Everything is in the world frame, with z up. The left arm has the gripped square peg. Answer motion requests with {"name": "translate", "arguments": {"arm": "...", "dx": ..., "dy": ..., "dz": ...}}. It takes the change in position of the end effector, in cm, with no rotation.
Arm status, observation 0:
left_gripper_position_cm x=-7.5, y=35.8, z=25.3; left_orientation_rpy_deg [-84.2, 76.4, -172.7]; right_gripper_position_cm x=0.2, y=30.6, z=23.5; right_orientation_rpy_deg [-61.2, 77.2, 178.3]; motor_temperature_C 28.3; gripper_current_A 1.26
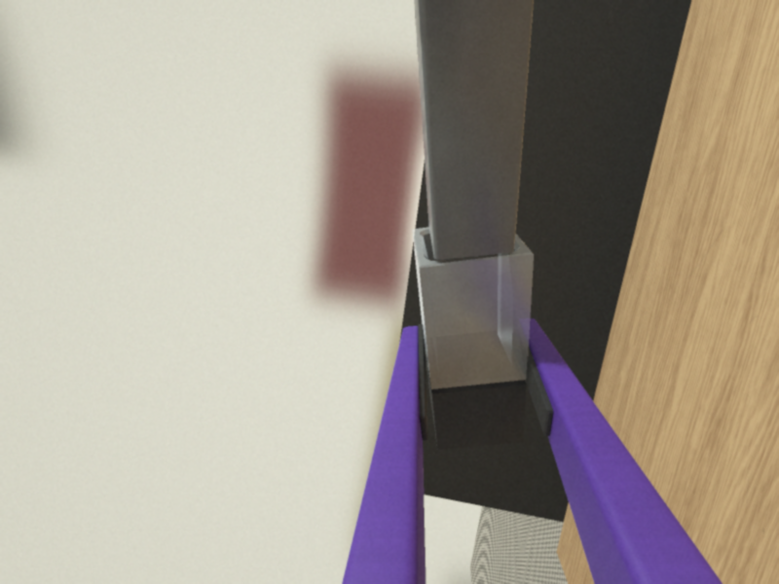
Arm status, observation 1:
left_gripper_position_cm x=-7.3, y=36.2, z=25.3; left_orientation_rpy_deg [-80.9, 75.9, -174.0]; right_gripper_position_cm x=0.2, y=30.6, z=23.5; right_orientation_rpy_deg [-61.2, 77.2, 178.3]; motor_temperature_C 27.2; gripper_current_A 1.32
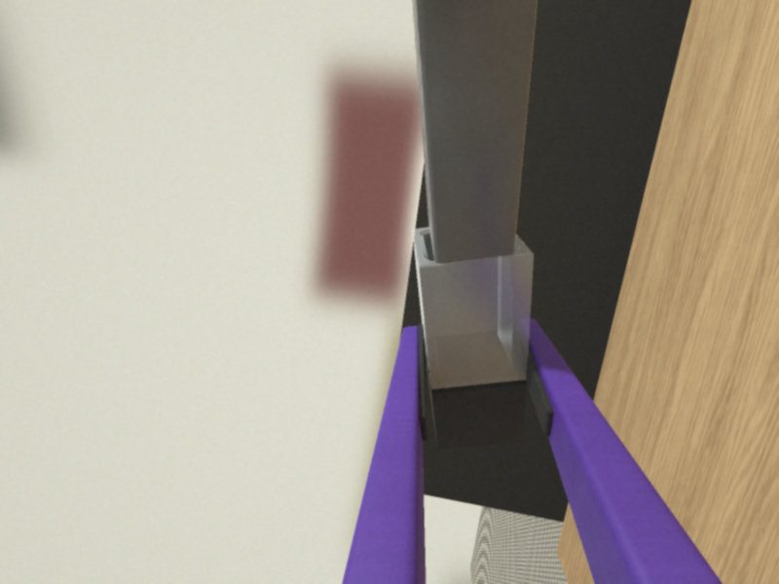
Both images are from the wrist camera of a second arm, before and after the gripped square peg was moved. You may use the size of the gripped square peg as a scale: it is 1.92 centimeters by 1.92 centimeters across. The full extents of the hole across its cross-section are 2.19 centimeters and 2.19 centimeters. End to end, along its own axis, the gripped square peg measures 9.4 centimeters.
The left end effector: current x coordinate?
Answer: -7.3 cm
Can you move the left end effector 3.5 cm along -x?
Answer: {"name": "translate", "arguments": {"arm": "left", "dx": -3.5, "dy": 0.0, "dz": 0.0}}
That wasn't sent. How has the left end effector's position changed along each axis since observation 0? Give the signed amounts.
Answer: x=0.2, y=0.4, z=0.0
